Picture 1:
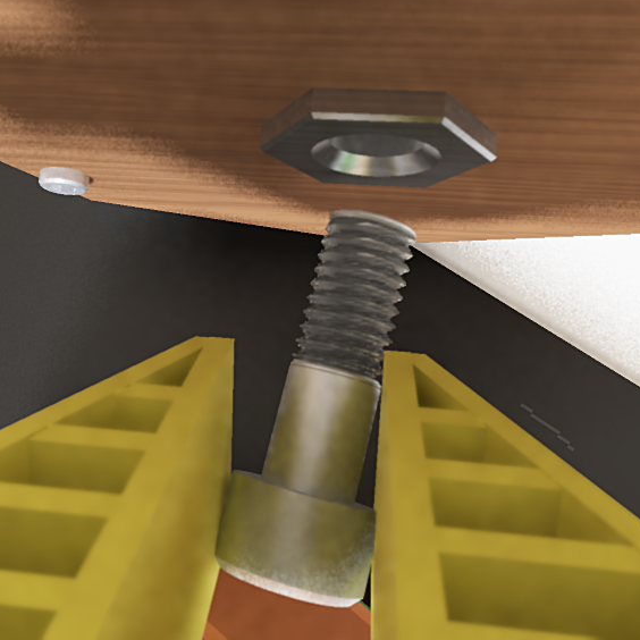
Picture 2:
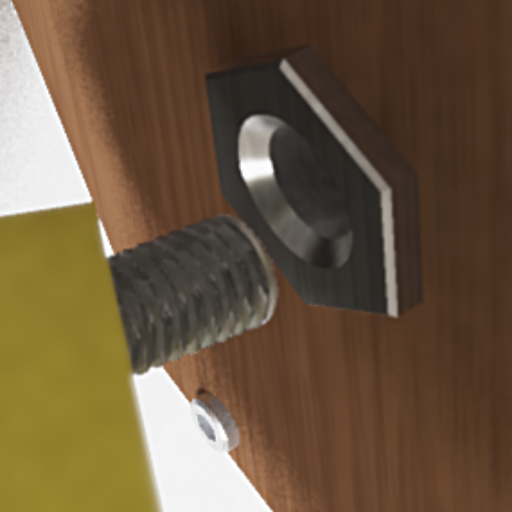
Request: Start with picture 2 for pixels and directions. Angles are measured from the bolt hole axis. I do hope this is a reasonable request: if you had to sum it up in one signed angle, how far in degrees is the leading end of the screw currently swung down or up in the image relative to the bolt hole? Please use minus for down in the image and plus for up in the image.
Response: -7.2°

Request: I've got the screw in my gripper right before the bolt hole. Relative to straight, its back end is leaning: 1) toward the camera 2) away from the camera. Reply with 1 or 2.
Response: 1

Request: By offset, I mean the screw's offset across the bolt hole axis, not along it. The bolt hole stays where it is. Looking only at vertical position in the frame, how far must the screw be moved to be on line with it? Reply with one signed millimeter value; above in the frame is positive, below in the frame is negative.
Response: +2.7 mm

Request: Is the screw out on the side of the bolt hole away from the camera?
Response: No
